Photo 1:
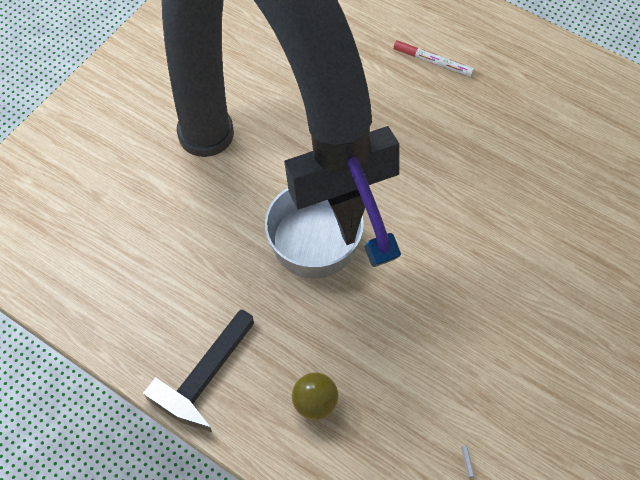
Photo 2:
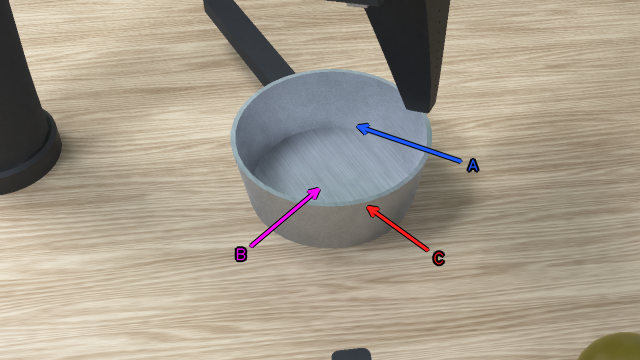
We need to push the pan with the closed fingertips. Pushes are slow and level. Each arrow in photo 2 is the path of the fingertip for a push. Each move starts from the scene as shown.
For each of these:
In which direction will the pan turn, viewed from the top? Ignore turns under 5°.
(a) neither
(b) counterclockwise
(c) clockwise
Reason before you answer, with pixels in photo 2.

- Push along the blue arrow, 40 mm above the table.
Center of mass: (324, 156)
Path: (460, 161) to (358, 126)
Looking along the push, its line passes 22 mm right of the center of mass.
Pushing on the right turns it counterclockwise.
Answer: b

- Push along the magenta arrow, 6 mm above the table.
Center of mass: (324, 156)
Path: (251, 245) to (317, 189)
Looking along the push, its line passes 10 mm right of the center of mass.
Pushing on the right turns it counterclockwise.
Answer: b
